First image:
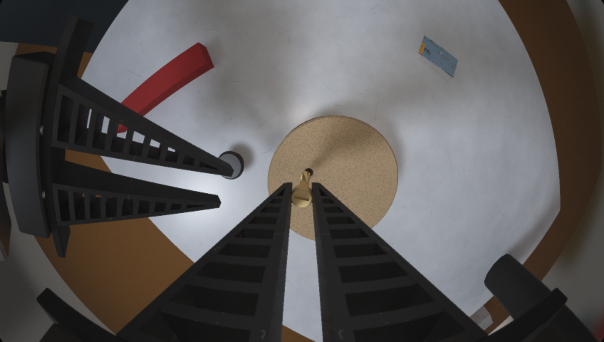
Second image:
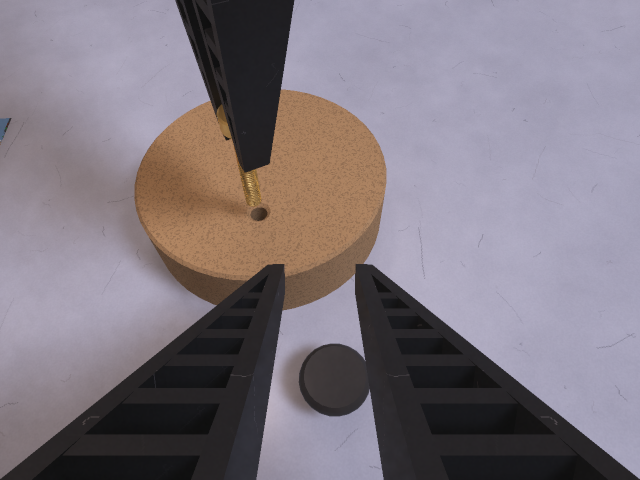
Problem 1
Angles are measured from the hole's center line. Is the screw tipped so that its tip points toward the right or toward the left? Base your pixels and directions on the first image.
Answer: Its tip points toward the right.
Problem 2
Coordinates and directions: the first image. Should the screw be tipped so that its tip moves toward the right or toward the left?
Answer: Its tip should move toward the left.
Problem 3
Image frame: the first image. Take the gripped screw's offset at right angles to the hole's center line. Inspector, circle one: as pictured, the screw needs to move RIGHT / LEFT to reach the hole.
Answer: Right
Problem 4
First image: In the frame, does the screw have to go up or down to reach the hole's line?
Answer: It has to go down in the frame.
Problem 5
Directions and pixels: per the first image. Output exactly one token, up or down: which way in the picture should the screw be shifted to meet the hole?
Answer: down
